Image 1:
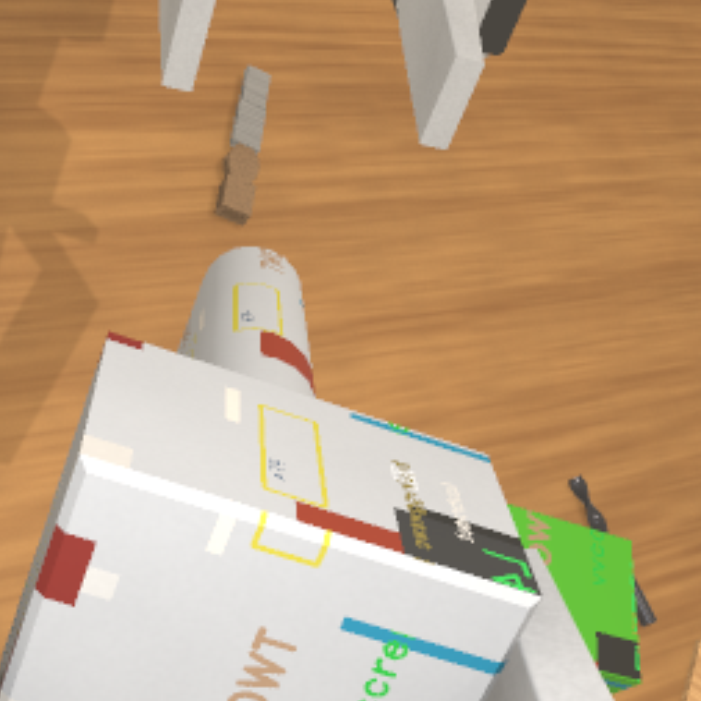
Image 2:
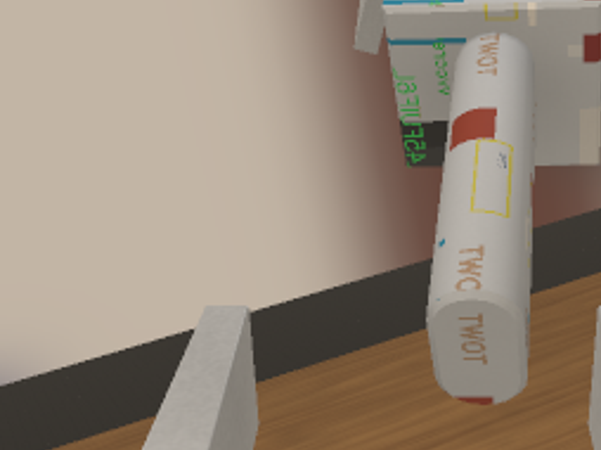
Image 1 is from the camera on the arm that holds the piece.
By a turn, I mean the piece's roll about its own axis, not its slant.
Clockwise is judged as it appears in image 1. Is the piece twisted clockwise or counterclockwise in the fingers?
Clockwise
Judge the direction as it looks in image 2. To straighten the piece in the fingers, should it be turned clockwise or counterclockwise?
Clockwise
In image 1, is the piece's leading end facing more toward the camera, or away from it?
Away
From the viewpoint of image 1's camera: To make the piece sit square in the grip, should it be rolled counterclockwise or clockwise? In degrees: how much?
Counterclockwise, 19 degrees
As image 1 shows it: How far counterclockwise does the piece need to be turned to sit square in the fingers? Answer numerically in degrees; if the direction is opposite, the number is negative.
19
